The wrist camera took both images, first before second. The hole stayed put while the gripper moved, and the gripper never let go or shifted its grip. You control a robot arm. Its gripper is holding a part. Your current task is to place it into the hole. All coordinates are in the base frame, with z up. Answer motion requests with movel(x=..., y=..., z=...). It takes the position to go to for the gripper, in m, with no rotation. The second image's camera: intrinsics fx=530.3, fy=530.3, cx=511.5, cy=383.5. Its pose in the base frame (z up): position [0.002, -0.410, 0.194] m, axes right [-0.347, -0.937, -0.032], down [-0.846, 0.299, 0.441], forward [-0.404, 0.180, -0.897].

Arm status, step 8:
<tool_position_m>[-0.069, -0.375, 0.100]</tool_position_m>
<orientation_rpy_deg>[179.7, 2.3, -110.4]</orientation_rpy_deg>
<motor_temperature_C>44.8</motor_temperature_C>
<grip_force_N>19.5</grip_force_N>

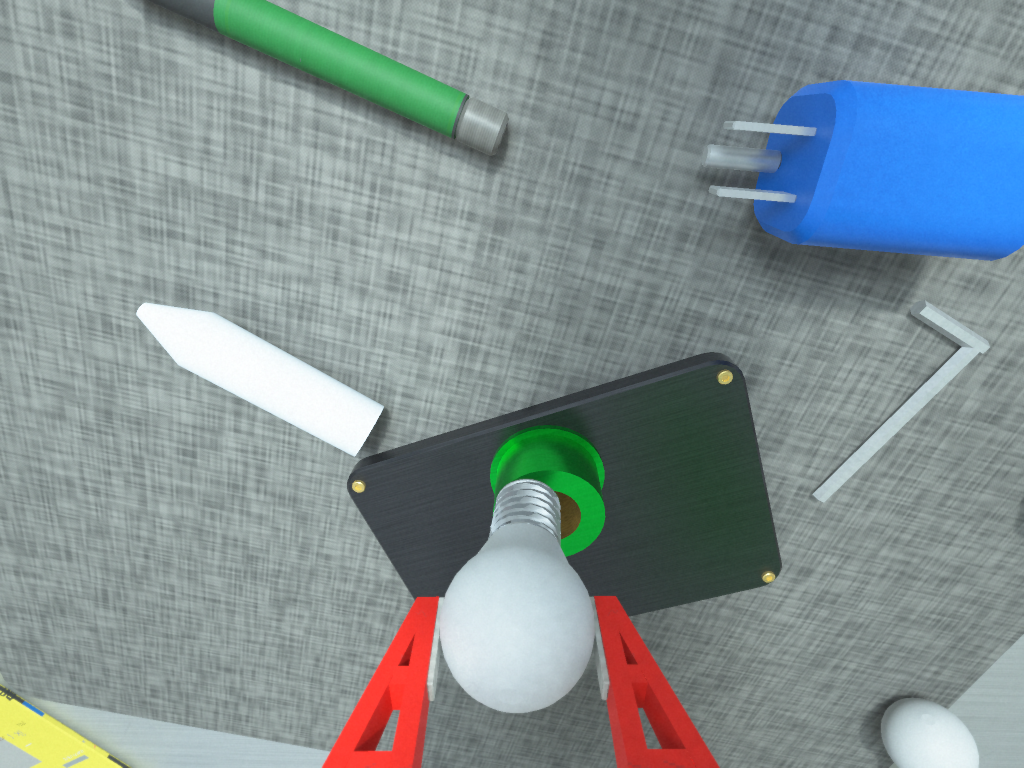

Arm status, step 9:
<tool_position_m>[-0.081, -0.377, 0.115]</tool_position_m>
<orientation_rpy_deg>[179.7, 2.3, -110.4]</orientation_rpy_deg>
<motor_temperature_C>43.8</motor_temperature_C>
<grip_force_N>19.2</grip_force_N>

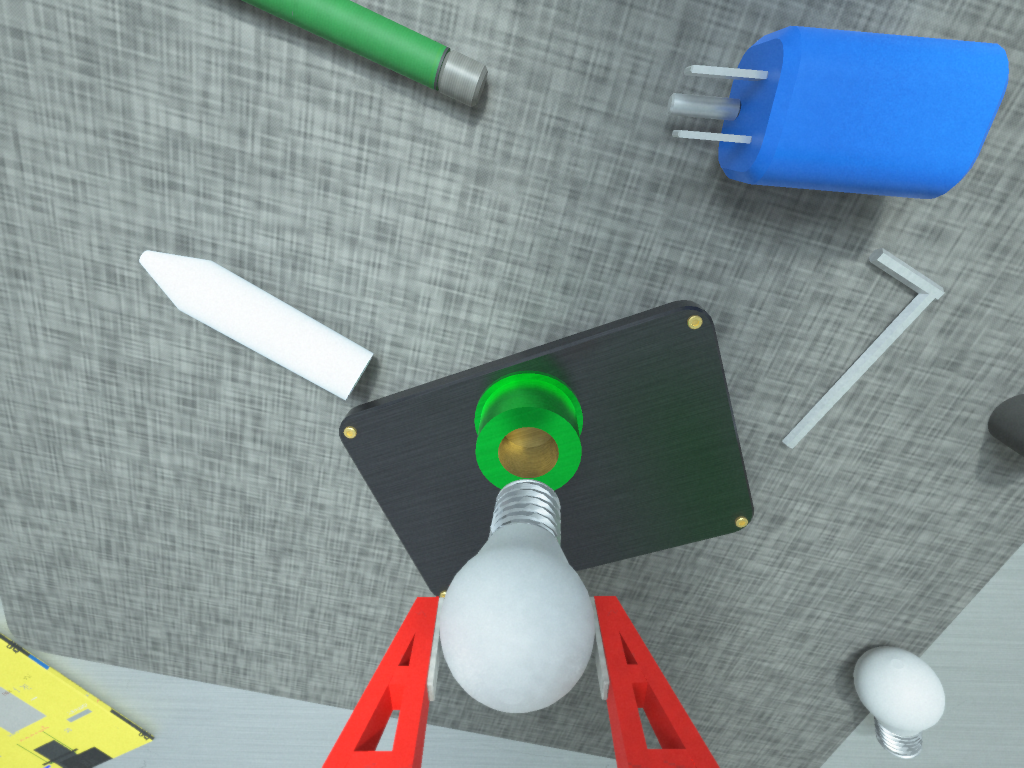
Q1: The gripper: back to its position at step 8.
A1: movel(x=-0.069, y=-0.375, z=0.100)
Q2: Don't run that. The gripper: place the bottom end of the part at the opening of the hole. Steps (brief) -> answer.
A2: Now at [-0.081, -0.377, 0.115]
Move by [0.000, 0.000, -0.023]
x: -0.081 + 0.000 = -0.081
y: -0.377 + 0.000 = -0.377
z: 0.115 - 0.023 = 0.092
Final answer: movel(x=-0.081, y=-0.377, z=0.092)
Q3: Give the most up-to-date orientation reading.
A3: [179.7, 2.3, -110.4]
